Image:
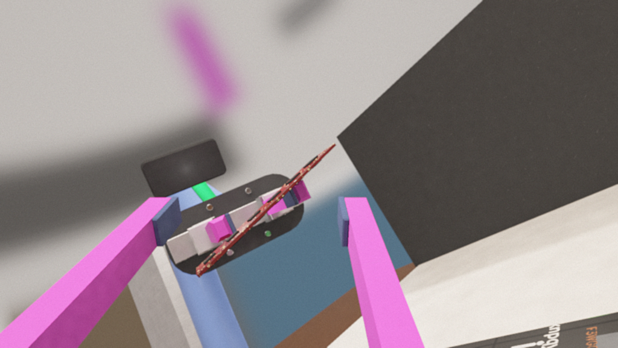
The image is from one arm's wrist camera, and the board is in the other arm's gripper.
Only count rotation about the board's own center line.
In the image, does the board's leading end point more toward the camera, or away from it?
toward
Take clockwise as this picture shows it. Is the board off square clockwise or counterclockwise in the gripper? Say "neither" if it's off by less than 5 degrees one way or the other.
counterclockwise
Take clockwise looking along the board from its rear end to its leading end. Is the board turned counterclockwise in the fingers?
no
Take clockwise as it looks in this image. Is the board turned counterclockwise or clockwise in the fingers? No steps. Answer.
counterclockwise
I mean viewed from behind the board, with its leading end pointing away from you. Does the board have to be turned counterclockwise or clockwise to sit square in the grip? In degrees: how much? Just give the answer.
19 degrees counterclockwise
